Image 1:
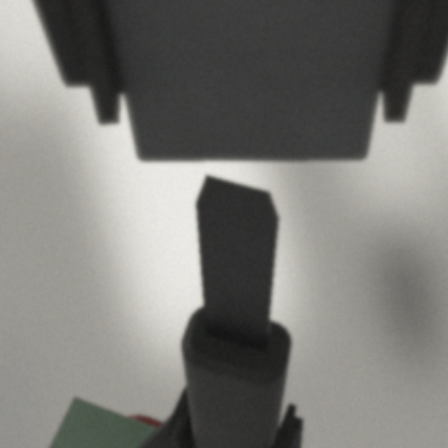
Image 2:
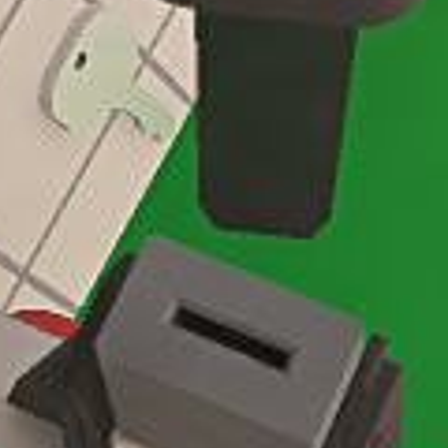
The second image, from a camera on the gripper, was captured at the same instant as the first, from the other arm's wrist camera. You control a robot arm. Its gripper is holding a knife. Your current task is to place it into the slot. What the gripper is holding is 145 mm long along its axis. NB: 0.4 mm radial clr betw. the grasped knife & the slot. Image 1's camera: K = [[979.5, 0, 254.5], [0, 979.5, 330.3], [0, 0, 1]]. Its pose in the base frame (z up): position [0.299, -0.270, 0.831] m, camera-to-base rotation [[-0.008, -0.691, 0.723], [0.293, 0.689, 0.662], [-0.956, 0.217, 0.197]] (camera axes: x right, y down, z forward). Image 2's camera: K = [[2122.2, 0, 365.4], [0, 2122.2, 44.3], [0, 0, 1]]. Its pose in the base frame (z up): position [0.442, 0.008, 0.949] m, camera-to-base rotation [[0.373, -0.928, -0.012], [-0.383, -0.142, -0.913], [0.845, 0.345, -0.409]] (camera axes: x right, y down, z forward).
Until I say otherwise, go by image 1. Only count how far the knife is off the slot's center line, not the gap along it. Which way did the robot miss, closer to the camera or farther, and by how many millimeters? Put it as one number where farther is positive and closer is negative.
+4.9 mm
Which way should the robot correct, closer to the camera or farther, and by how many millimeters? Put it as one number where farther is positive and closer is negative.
-4.9 mm
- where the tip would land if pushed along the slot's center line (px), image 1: x=233, y=73
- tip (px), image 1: x=237, y=184
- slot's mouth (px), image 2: x=229, y=336
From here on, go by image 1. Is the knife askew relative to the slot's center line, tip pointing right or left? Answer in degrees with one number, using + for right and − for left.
1
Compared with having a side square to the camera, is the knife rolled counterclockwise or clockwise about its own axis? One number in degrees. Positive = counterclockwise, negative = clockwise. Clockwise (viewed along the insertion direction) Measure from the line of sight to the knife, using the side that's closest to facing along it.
17
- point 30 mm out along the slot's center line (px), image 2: x=223, y=251
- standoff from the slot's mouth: 26.0 mm
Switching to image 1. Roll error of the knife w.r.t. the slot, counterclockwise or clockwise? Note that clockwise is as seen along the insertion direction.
counterclockwise
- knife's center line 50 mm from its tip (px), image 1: x=236, y=313
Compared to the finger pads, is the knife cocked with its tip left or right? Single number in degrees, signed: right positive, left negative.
1
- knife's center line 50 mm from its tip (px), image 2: x=276, y=25
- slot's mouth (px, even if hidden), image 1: x=251, y=106
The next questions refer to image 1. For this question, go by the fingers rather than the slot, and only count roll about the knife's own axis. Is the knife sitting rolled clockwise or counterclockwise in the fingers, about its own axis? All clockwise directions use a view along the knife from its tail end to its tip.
clockwise
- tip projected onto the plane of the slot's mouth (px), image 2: x=265, y=306
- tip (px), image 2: x=263, y=231
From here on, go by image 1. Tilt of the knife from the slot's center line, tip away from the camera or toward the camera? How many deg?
toward, 1°
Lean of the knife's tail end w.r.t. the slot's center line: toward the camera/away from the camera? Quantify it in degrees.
away, 1°
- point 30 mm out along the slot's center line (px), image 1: x=252, y=226
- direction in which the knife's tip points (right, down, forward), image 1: [0.02, -0.36, -0.93]
